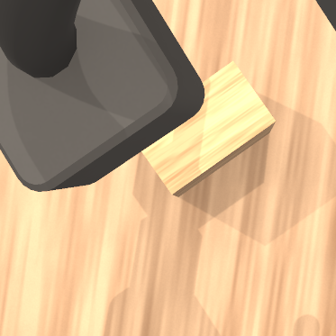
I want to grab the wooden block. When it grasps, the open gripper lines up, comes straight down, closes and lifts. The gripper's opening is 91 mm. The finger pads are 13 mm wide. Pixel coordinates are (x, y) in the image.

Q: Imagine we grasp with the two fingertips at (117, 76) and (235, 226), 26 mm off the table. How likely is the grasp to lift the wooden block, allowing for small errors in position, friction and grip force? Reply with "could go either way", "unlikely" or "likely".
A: likely
